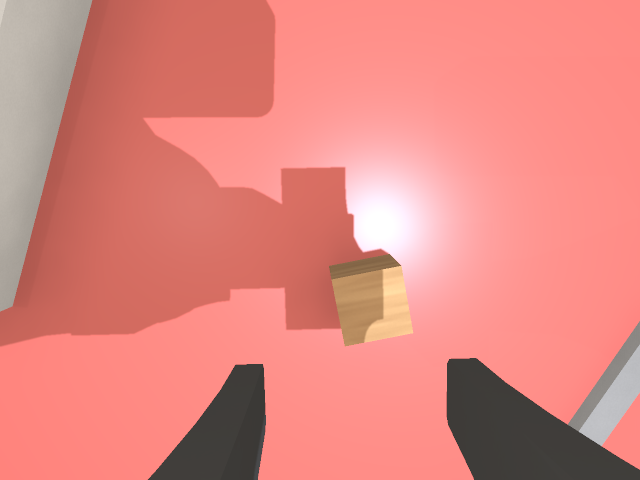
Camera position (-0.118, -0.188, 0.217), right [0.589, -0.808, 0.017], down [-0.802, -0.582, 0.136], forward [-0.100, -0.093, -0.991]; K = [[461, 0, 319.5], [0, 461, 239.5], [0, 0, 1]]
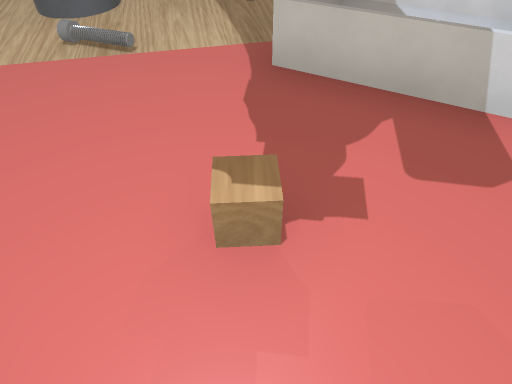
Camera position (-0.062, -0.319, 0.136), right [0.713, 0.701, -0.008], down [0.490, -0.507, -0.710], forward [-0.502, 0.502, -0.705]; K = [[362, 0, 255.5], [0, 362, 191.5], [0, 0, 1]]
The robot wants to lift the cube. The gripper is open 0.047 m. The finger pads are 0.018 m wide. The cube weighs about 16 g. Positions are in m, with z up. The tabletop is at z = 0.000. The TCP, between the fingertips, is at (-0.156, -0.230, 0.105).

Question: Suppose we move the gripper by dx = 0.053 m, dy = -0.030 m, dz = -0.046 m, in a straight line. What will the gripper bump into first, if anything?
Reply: Nothing
